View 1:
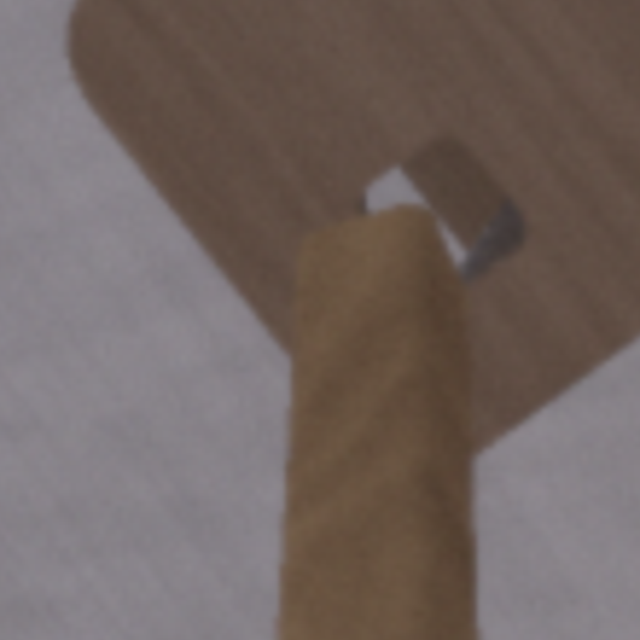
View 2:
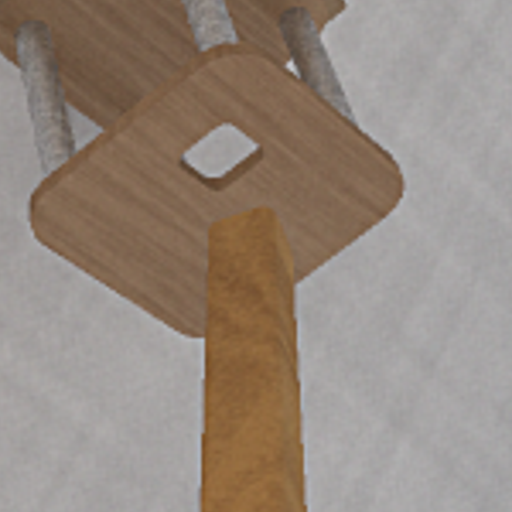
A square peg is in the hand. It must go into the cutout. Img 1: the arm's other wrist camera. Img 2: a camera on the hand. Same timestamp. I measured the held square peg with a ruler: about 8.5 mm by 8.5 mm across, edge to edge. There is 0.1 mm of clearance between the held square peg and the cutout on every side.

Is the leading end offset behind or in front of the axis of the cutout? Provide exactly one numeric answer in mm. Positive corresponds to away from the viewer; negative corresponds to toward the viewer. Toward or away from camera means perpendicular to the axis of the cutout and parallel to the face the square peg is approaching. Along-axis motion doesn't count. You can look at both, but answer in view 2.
1
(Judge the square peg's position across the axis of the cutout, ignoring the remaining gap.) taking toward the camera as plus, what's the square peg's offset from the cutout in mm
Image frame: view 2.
-1 mm
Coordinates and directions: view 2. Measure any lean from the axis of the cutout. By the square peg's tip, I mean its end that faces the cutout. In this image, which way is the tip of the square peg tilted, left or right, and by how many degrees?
Right, 9 degrees
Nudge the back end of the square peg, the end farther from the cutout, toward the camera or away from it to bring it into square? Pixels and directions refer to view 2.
Away from it
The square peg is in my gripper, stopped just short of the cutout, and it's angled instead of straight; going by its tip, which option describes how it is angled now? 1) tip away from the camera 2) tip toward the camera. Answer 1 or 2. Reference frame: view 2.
1
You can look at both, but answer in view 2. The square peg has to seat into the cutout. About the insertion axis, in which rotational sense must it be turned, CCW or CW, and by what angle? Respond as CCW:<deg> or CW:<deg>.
CCW:21
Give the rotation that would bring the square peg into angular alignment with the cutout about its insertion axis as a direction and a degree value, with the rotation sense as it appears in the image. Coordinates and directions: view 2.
anticlockwise 21 deg
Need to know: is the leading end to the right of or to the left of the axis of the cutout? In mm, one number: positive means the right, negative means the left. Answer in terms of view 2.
0
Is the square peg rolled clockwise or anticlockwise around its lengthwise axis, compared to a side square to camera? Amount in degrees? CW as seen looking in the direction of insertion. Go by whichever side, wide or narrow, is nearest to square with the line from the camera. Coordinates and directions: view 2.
Anticlockwise, 20°
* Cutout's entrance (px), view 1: (441, 220)
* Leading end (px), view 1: (383, 274)
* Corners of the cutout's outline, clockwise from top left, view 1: (345, 205), (451, 124), (539, 235), (432, 314)
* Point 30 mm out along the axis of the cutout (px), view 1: (323, 374)
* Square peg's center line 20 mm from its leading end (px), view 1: (381, 471)
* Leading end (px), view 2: (250, 241)
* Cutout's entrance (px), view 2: (221, 158)
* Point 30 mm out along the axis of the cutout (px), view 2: (279, 335)
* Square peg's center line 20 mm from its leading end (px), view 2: (251, 338)
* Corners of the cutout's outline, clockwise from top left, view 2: (172, 162), (225, 120), (269, 154), (217, 195)
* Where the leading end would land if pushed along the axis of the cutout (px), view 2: (224, 162)
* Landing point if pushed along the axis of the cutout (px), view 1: (435, 207)
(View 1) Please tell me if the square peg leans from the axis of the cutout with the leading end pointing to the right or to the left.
Left
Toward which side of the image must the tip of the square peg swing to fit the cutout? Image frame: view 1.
Right
